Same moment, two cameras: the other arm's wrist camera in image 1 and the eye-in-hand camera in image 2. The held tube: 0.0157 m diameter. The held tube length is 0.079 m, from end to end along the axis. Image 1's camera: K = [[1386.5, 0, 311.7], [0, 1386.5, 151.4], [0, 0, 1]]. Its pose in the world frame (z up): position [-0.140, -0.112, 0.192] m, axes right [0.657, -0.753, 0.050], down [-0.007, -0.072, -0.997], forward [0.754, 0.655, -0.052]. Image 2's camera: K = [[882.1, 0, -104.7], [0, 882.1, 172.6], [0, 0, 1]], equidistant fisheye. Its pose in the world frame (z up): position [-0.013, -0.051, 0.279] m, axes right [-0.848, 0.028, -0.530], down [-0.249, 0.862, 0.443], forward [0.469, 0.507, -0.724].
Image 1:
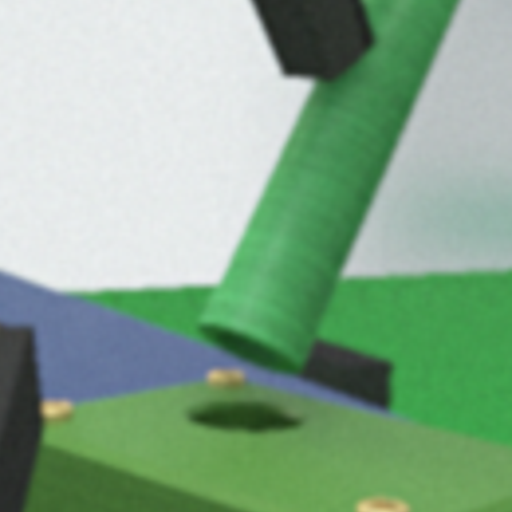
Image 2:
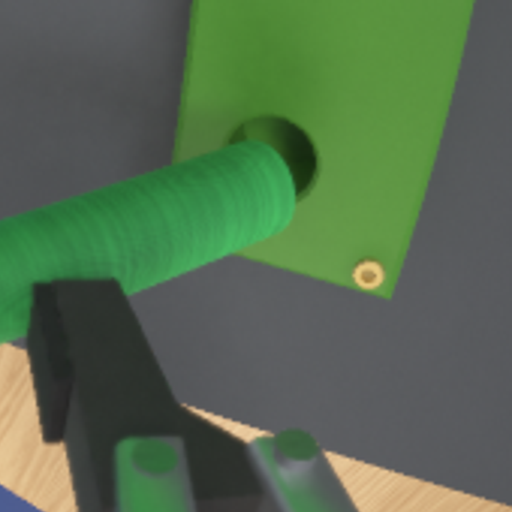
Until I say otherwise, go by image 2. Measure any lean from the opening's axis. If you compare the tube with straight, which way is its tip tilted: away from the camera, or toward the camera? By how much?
Toward the camera, 8 degrees
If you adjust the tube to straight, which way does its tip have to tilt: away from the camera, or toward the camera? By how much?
Away from the camera, 8 degrees
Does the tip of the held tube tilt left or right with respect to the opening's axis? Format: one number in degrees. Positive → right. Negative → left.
32
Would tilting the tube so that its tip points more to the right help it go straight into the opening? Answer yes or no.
no
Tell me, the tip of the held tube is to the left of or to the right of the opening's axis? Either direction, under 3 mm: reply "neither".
neither
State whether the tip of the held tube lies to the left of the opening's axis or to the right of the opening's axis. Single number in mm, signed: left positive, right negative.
-0.1
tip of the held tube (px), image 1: (248, 349)
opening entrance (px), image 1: (246, 416)
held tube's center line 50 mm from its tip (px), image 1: (380, 57)
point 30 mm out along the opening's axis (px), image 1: (256, 202)
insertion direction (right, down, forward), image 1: [-0.05, 1.00, 0.05]
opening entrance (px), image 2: (269, 161)
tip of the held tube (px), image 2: (259, 187)
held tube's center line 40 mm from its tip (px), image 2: (53, 263)
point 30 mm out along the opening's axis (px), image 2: (230, 254)
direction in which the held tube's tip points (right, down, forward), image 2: [0.91, -0.25, 0.34]
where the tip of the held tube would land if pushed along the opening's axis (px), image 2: (270, 162)
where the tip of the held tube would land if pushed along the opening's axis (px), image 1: (245, 415)
